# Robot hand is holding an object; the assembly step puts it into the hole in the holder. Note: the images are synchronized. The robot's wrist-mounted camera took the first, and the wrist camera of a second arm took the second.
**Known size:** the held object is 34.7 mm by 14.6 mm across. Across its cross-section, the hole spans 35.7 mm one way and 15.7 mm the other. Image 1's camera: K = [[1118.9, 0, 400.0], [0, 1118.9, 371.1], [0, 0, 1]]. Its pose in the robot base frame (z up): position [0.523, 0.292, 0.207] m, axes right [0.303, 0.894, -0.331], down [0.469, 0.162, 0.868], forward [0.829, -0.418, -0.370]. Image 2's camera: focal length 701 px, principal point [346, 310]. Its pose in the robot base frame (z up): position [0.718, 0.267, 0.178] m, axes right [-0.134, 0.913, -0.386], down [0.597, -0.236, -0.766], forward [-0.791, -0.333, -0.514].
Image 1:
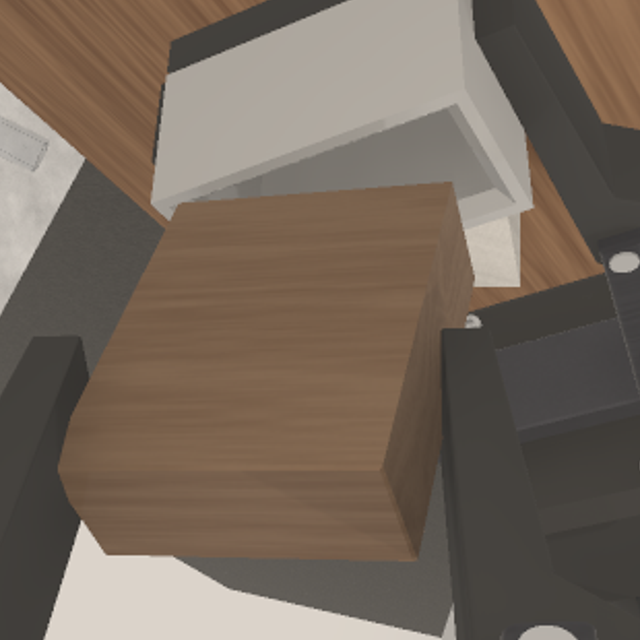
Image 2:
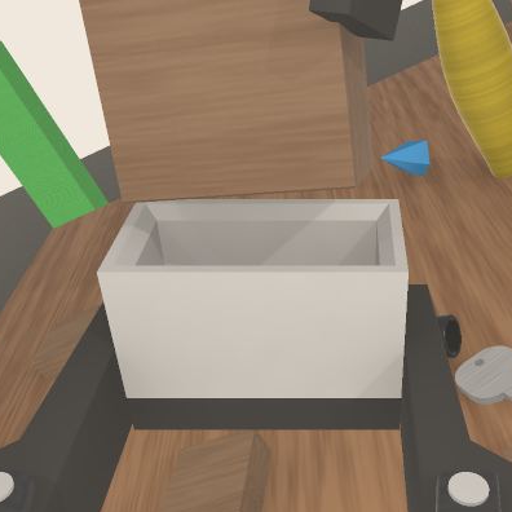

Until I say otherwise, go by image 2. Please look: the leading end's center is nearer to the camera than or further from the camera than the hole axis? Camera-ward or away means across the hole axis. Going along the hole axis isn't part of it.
further

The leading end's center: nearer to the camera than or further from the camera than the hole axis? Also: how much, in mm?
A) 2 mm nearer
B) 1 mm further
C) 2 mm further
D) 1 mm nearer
C

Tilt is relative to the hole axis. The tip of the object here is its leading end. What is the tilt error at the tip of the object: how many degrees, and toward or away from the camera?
15° toward the camera

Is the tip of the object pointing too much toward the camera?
Yes

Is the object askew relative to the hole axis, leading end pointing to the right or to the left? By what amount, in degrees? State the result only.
right, 4 deg

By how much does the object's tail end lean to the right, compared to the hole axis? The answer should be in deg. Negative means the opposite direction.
-4

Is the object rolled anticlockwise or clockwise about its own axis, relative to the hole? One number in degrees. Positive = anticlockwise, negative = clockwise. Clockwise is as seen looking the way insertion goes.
-11

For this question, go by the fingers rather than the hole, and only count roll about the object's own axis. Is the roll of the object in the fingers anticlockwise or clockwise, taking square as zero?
anticlockwise
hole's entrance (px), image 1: [343, 205]
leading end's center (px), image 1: [327, 238]
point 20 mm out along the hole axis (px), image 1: [343, 335]
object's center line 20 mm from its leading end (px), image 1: [287, 353]
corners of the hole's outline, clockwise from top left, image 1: [191, 211], [447, 120], [496, 199], [256, 277]
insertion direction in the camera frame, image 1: [-0.03, -0.84, 0.54]
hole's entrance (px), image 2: [261, 232]
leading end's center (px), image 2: [252, 186]
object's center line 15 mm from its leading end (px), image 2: [236, 81]
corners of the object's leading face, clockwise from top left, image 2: [122, 204], [167, 184], [374, 169], [355, 188]
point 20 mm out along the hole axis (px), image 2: [250, 101]
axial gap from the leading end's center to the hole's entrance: 7 mm
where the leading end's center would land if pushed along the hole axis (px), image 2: [255, 225]
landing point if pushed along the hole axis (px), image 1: [328, 198]

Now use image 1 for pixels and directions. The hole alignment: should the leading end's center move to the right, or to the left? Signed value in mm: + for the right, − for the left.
2

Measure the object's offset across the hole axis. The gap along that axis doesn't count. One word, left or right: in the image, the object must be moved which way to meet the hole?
right

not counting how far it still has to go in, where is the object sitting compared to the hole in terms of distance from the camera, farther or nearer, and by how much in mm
nearer, 1 mm

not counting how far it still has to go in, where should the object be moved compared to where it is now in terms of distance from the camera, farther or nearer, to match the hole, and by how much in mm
farther, 1 mm
